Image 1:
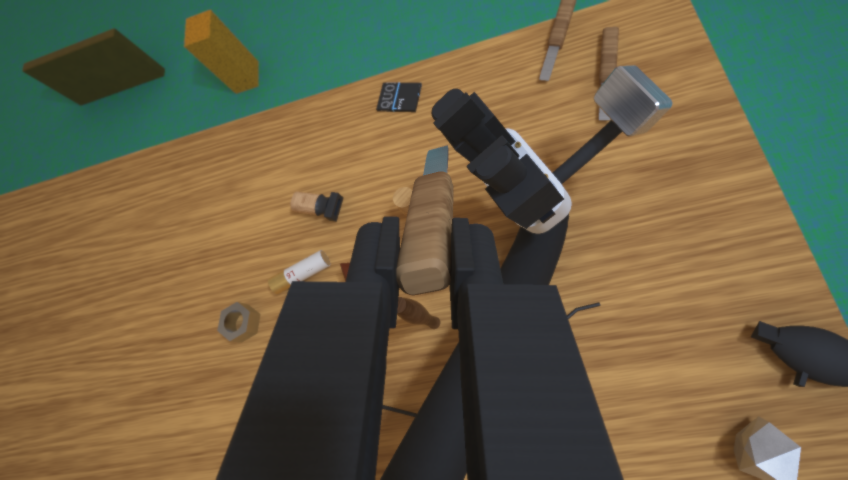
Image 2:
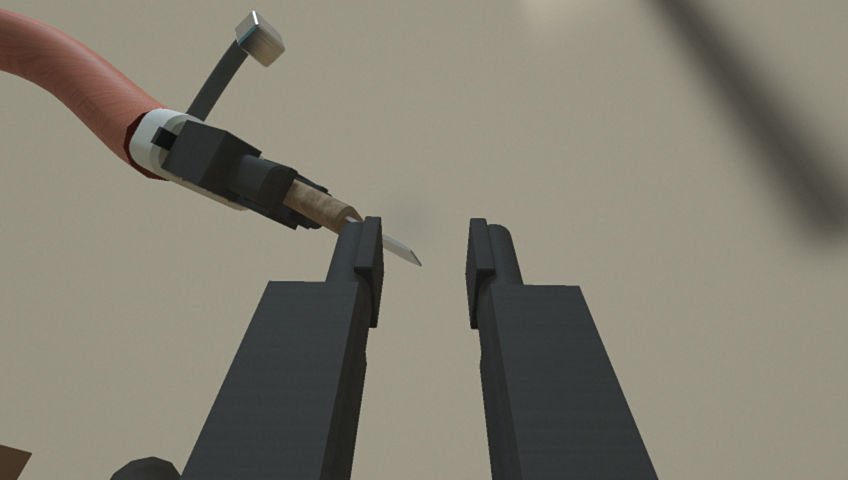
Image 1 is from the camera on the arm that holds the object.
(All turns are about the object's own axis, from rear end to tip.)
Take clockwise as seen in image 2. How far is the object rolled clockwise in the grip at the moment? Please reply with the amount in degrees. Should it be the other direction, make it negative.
18

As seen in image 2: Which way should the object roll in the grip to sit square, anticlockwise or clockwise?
Anticlockwise

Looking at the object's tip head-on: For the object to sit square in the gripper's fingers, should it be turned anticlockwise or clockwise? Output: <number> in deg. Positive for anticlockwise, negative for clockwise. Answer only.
18

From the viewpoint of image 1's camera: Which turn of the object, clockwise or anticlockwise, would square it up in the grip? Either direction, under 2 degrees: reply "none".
Clockwise

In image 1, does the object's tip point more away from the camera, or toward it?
Away
